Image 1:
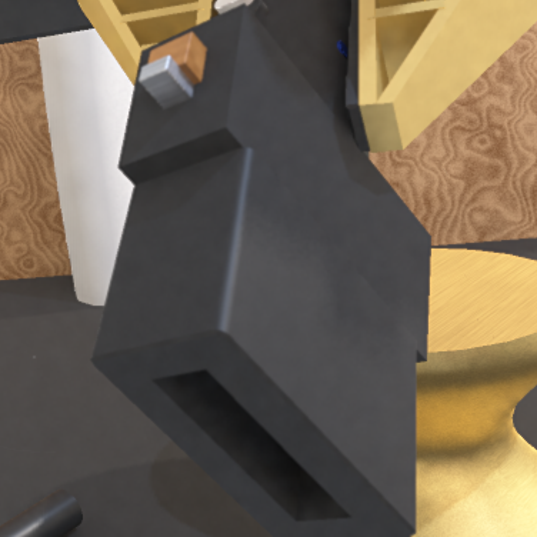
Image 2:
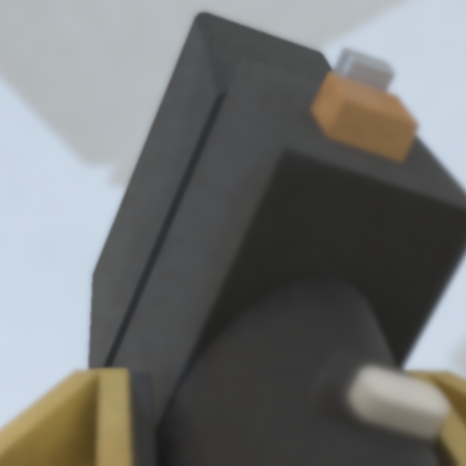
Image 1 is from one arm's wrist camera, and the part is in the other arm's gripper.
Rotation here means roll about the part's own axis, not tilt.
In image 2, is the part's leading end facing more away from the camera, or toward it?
Away

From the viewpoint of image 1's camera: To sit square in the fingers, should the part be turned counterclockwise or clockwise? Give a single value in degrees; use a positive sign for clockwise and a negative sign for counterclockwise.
18.7

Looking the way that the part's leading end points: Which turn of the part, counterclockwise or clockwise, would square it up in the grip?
Counterclockwise

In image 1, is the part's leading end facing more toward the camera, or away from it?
Toward
